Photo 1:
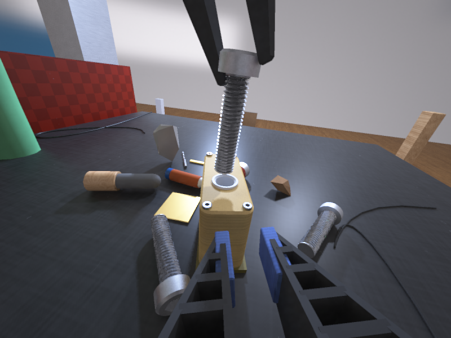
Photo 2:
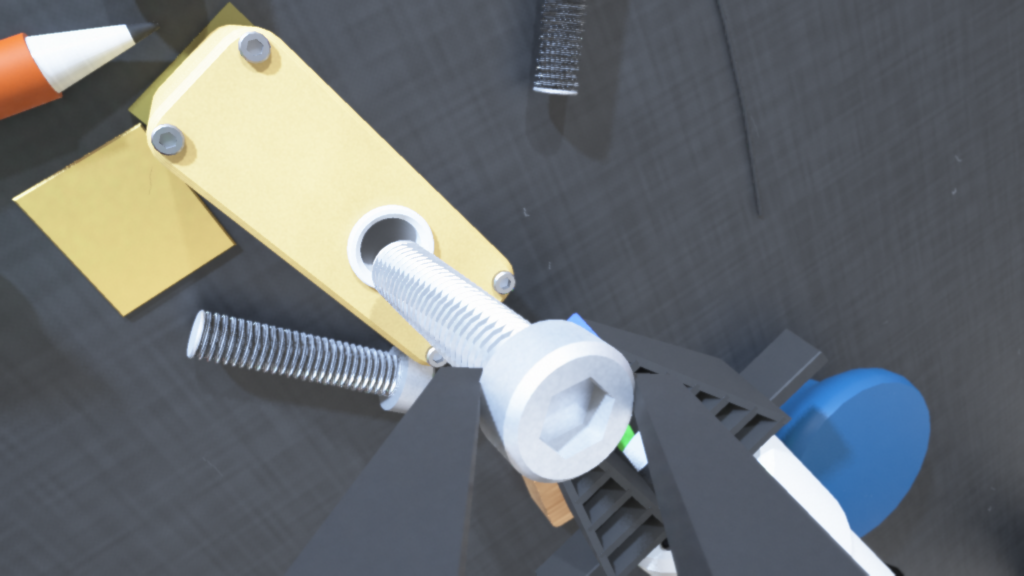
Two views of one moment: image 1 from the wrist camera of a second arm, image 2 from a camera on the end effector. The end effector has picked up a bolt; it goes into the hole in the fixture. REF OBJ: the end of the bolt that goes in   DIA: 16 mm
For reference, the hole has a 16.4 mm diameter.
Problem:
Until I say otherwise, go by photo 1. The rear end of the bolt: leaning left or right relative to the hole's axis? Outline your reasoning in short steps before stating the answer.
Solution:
Leading end at (223, 169)
50 mm back along its center line: (233, 106)
If it were straight, that would be at (229, 104)
The difference has a component of 4.3 px right
At about 1.49 px/mm, that's 4.3 / 1.49 = 2.9 mm
Its rear end leans asin(2.9 / 50) = 3° that way, so its leading end points left
So: right

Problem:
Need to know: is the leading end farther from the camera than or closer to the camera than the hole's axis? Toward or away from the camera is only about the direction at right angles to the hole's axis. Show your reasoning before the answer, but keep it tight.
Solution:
Photo 1: leading end at (223, 169), hole at (225, 180)
Photo 2: leading end at (400, 270), hole at (392, 249)
Let g be the gap along the axis, d the offset away from photo 1's camera, and s the offset to the right in photo 1
s ≈ -2.1 mm
In photo 1 it looks 8.5 mm out along the axis: 0.85 g + 0.53 d = 8.5
In photo 2 it looks 5.0 mm out along the axis: 0.38 g - 0.93 d + 0.03 s = 5.0
Solving: g = 10.7 mm, d = -1.1 mm
So: closer

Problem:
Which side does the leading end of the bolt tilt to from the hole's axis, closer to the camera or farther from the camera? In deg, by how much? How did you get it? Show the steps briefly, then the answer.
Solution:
If it were straight, the bolt would be seen about 62° from end-on
It's seen about 59° from end-on
Its rear end leans 62 - 59 = 3° closer to the camera, so its leading end points farther from the camera
So: 3° farther

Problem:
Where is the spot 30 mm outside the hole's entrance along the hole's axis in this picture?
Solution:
(228, 147)

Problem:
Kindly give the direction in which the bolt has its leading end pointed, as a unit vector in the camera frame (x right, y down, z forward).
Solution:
[-0.14, 0.85, 0.51]

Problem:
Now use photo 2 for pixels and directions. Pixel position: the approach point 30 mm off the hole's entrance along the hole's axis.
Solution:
(428, 286)

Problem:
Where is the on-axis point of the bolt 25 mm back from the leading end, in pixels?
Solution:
(440, 303)

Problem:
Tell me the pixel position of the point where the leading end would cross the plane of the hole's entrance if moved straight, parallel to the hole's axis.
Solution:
(389, 258)

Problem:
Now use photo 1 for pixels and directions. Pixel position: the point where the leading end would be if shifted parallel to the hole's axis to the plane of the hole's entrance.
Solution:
(222, 180)

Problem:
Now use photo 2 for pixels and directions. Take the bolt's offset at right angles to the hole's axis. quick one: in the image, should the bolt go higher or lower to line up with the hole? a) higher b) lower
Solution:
a

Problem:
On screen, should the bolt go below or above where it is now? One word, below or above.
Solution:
above
